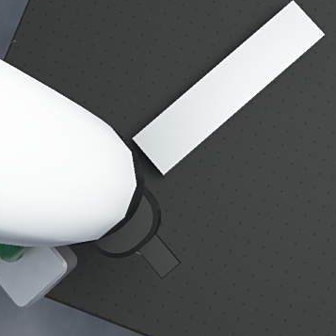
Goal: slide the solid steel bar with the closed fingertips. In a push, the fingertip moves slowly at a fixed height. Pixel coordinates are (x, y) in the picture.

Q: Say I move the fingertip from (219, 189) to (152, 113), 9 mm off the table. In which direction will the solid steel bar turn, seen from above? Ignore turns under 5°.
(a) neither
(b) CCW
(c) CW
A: c
